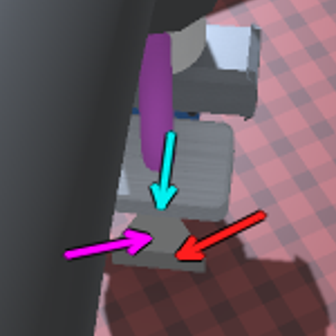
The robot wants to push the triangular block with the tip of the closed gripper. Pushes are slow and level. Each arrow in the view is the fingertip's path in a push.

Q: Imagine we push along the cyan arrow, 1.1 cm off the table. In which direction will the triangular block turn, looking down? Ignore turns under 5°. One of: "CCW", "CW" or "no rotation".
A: no rotation
